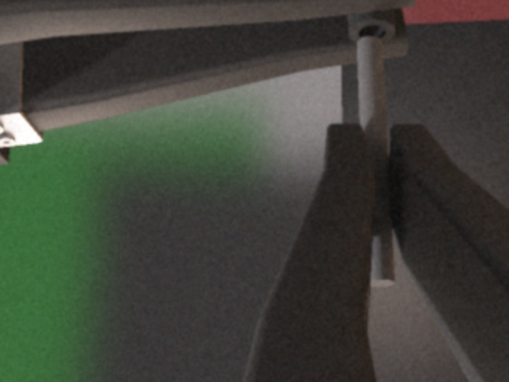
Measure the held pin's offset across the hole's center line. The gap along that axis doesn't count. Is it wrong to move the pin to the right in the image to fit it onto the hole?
No

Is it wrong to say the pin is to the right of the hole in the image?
Yes

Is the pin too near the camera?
No
